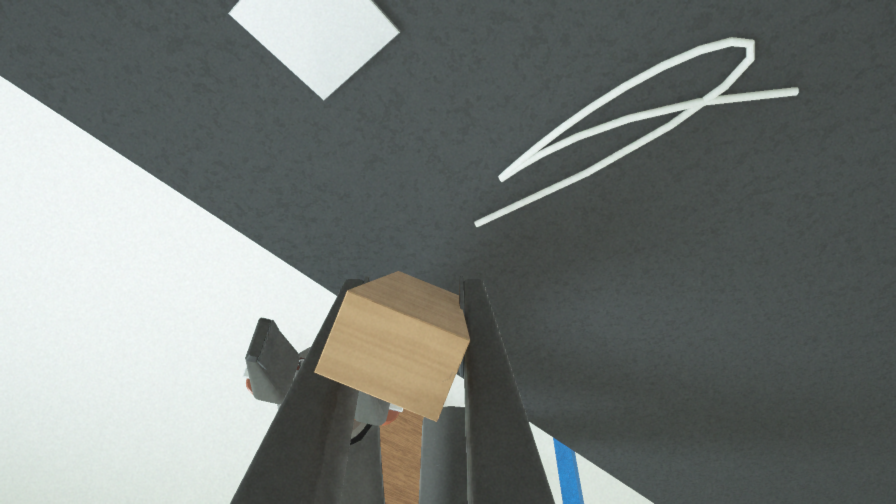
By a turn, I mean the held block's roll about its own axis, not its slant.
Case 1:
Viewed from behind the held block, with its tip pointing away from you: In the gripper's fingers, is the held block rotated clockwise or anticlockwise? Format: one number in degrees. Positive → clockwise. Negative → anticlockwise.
22
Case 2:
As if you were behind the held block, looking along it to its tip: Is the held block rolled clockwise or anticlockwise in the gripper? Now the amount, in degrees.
Clockwise, 22 deg
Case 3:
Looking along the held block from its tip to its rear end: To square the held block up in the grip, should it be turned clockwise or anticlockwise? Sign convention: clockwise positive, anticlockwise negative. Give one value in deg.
22
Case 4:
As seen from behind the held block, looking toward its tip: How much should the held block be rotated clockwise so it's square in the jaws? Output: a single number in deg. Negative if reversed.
-22
